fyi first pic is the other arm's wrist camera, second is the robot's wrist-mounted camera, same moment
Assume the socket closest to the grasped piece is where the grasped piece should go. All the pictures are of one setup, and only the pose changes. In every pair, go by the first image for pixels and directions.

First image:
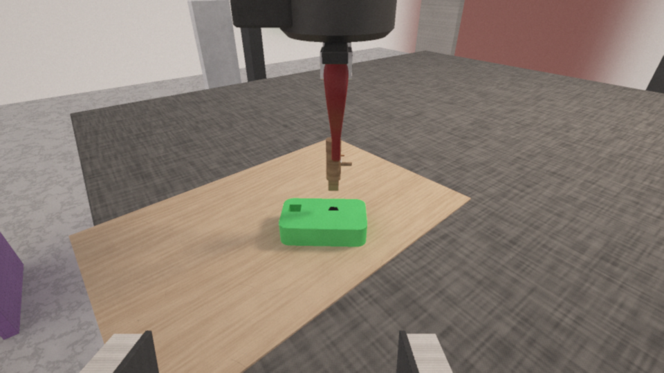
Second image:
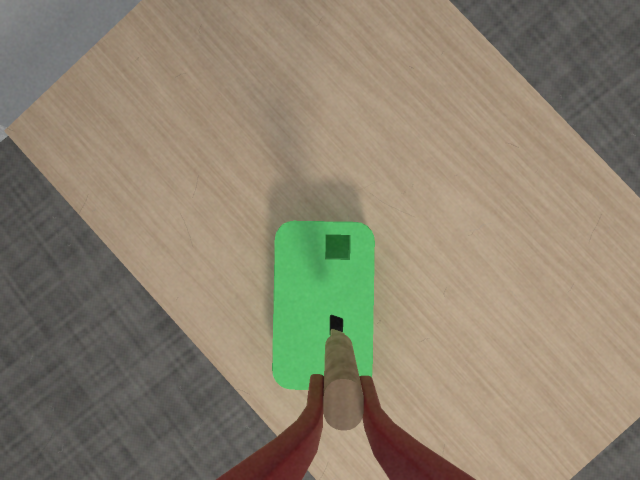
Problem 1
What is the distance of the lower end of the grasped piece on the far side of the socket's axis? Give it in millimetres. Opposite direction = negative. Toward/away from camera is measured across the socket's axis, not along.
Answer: 0.0
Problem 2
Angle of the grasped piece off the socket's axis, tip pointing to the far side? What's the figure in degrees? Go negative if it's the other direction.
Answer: 0
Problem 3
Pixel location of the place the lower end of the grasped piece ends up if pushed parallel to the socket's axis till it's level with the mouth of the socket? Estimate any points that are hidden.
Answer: (333, 208)
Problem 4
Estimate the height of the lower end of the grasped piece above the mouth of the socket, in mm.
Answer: 21.0 mm

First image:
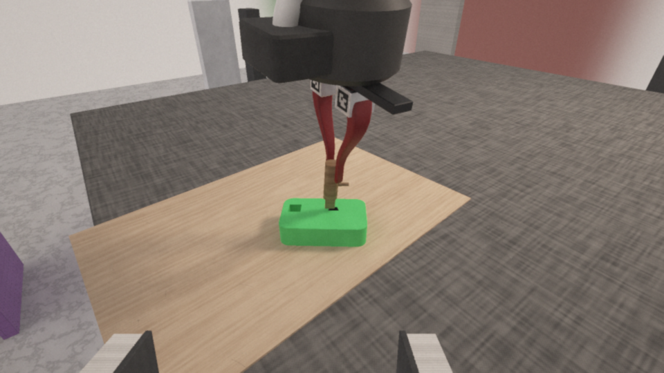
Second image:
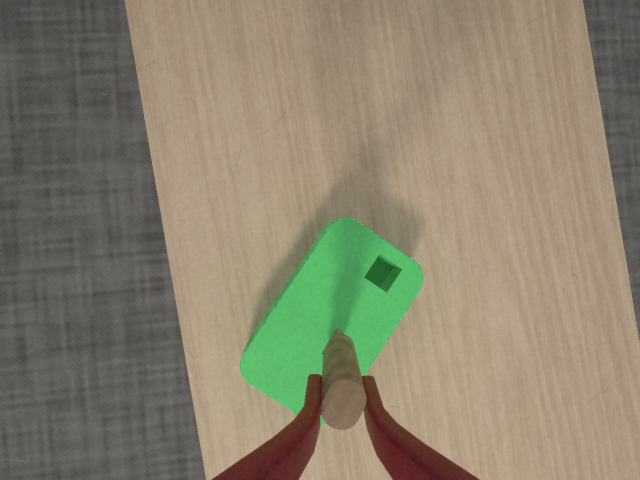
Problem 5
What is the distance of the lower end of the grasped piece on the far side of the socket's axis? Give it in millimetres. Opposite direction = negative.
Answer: -1.3
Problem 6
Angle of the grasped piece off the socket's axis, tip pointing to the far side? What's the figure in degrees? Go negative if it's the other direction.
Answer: +6
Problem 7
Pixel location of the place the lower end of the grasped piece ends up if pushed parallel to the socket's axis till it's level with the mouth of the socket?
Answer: (329, 209)
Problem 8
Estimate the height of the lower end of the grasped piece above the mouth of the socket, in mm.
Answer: 3.3 mm

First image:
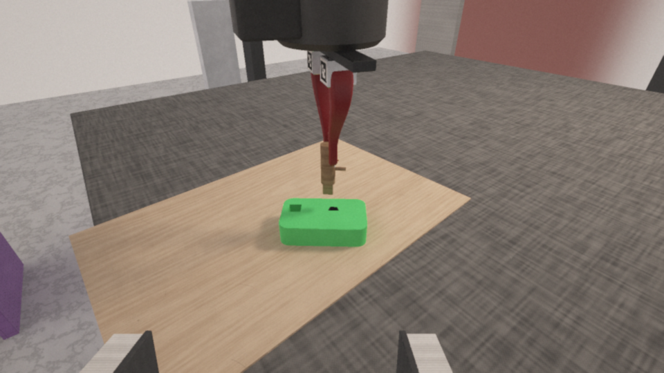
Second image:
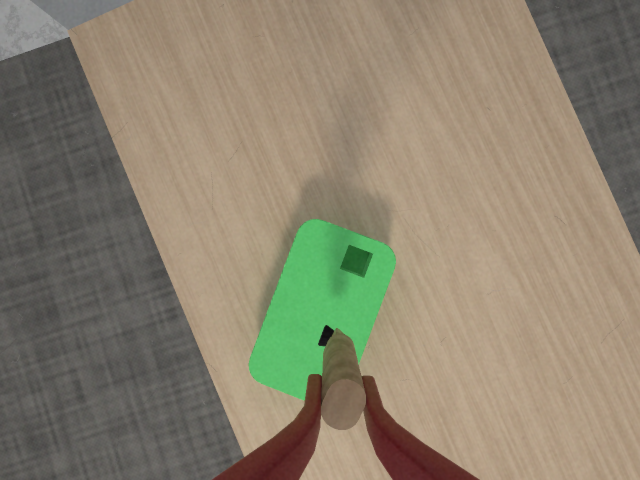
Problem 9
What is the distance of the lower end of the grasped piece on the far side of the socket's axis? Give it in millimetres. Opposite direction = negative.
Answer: +2.4
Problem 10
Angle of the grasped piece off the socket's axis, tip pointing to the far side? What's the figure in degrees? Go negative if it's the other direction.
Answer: 0
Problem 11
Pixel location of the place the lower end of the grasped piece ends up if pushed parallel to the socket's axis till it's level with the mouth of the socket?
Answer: (328, 207)
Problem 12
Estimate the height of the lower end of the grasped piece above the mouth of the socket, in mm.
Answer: 15.6 mm
